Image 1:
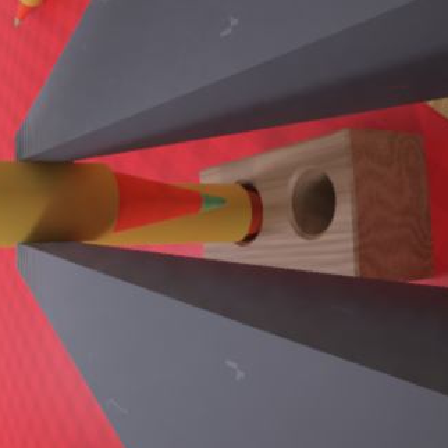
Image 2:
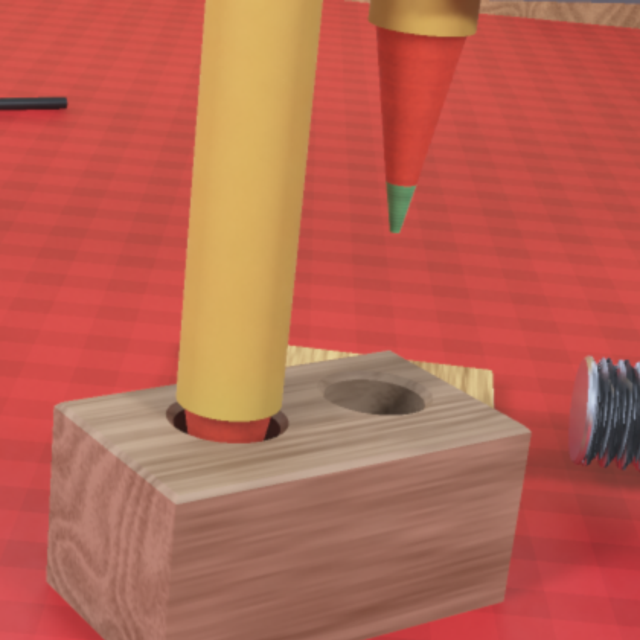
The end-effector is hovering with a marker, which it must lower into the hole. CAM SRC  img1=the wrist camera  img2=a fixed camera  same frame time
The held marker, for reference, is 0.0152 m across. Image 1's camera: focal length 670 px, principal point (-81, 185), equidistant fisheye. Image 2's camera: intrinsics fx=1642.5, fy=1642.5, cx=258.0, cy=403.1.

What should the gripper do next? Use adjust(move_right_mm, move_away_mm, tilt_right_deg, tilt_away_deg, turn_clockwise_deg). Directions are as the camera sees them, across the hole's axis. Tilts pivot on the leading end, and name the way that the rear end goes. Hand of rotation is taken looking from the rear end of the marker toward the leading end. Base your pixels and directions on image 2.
adjust(0.0, 0.0, 0, 0, 0)
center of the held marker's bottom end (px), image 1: (224, 201)
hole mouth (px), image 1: (309, 201)
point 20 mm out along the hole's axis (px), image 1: (244, 201)
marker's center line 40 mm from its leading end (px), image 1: (52, 201)
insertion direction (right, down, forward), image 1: [0.98, 0.01, 0.18]
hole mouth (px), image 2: (375, 392)
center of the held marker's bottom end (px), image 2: (394, 231)
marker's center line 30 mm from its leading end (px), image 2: (422, 24)
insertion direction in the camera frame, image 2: [-0.09, 0.92, 0.38]
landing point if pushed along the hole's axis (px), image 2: (374, 392)
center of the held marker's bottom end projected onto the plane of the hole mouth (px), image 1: (309, 201)
